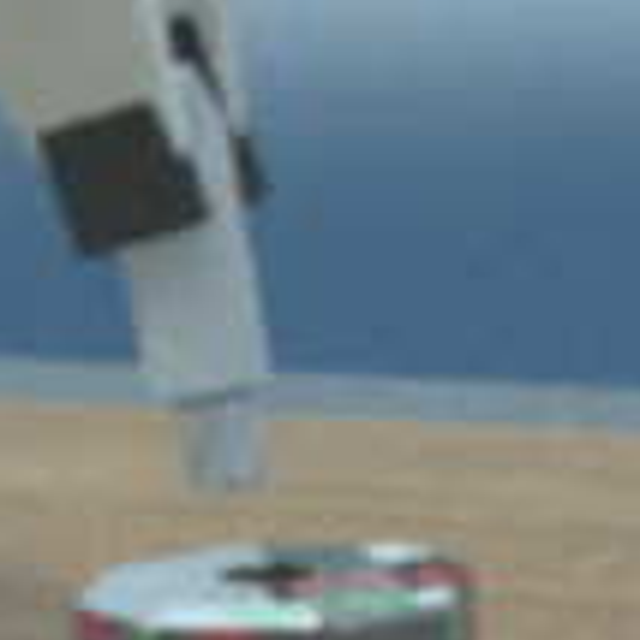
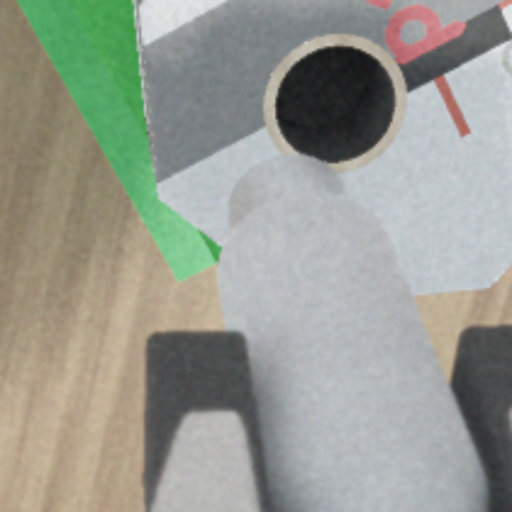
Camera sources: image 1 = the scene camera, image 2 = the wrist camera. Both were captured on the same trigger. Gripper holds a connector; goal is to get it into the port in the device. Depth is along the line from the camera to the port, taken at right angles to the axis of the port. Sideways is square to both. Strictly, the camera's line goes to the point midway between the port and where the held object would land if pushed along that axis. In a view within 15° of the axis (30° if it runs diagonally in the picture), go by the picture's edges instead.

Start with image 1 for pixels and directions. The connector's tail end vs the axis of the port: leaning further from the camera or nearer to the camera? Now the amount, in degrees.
2° further
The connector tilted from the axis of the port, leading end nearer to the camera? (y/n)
yes
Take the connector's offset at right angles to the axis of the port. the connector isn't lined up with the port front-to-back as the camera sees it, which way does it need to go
forward, toward the camera
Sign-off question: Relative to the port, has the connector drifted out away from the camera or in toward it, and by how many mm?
Out away from the camera, 8 mm
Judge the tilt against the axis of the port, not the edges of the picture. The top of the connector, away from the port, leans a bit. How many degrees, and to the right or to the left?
7° to the left
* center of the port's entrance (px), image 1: (269, 574)
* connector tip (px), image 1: (230, 488)
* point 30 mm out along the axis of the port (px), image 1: (256, 349)
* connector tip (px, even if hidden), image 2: (286, 202)
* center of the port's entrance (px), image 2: (335, 105)
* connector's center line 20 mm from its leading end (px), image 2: (315, 304)
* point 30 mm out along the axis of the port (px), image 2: (394, 200)
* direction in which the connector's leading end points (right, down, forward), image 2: [-0.01, -0.49, 0.87]
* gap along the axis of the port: 0.010 m
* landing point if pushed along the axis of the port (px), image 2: (272, 170)
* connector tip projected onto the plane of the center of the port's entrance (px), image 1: (234, 563)
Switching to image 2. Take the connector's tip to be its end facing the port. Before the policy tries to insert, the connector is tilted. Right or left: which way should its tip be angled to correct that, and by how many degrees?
Left, 3 degrees
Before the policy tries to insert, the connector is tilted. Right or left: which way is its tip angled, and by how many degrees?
Right, 3 degrees
